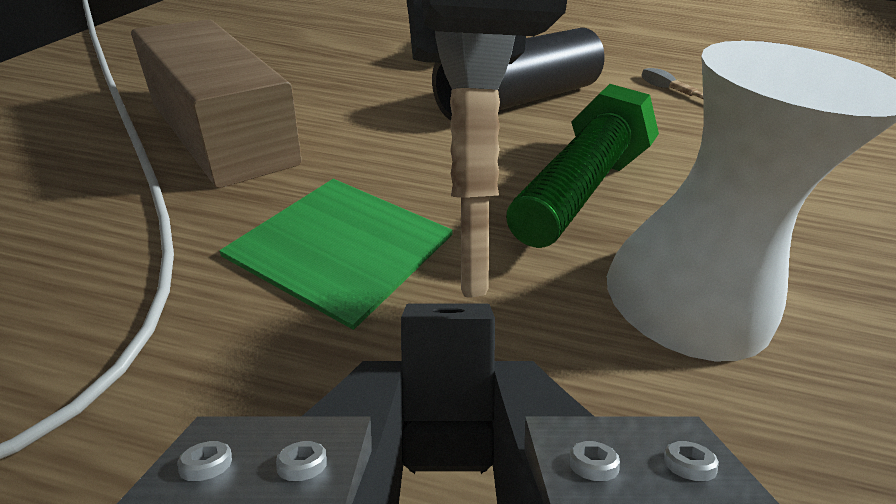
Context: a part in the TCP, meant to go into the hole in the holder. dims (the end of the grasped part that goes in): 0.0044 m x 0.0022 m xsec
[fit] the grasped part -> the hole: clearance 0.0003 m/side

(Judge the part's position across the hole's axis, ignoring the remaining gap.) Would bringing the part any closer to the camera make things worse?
Yes

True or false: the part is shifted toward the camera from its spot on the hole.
True

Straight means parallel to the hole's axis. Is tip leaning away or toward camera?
away

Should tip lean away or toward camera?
toward

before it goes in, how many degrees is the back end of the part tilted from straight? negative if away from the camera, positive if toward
+6°

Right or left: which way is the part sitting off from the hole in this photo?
right

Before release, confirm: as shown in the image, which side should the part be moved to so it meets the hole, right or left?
Left
